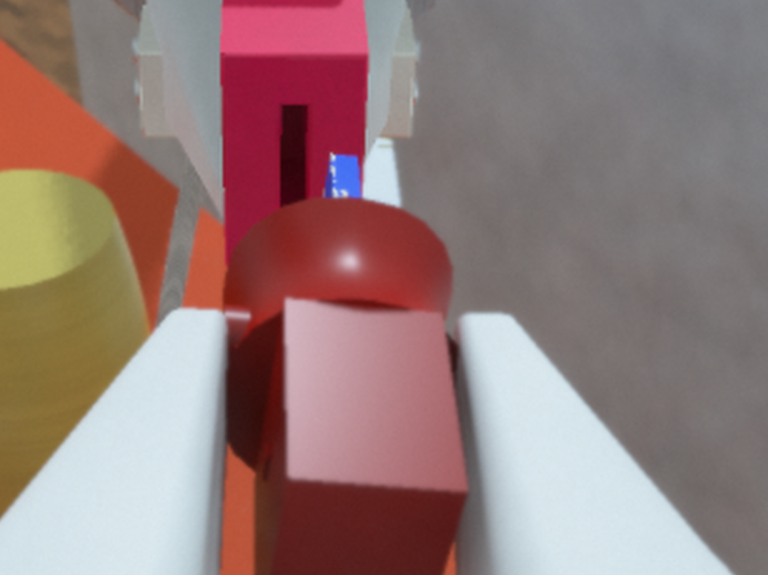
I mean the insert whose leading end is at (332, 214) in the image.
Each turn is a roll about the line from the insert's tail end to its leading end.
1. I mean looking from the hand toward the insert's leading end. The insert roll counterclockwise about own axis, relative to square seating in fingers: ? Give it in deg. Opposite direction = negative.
-7

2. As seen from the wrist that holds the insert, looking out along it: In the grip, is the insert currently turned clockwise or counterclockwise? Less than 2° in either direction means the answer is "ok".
Clockwise
